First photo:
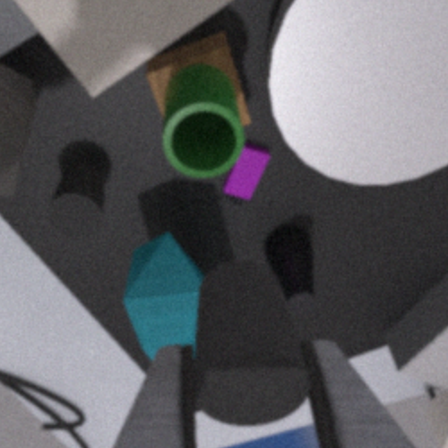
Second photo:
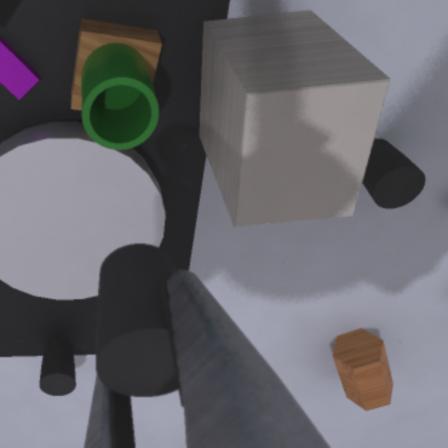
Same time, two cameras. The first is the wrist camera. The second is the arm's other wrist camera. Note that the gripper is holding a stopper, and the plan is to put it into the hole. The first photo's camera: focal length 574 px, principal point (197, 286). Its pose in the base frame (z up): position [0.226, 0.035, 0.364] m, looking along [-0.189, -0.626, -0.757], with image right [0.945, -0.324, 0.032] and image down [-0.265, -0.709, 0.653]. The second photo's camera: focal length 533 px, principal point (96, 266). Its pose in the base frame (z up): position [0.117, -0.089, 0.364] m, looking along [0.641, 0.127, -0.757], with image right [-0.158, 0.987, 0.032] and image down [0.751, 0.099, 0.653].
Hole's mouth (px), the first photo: (203, 142)
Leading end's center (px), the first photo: (239, 292)
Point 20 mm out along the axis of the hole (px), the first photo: (206, 169)
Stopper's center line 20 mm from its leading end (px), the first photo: (246, 350)
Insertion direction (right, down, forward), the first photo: [-0.03, -0.65, 0.76]
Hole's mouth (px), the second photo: (120, 115)
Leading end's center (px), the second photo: (136, 272)
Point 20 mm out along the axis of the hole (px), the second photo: (124, 140)
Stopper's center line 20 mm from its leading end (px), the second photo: (144, 327)
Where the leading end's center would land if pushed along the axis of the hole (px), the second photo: (117, 128)
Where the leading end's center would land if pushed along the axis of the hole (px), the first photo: (218, 137)
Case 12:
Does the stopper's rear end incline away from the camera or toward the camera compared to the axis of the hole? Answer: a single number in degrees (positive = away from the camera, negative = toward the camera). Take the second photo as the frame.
0
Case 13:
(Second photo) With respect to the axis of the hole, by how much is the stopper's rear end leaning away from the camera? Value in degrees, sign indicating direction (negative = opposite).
0
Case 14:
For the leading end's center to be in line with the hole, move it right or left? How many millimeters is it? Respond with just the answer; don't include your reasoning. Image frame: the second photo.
Right, 1.8 mm
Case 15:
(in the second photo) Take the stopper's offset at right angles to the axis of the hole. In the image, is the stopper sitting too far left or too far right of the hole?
Left
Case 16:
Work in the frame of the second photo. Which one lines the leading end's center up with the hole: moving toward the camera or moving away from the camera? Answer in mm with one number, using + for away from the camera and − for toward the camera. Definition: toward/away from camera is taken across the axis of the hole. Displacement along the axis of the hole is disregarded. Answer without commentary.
-5.4
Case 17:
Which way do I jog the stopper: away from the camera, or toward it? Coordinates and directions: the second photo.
toward
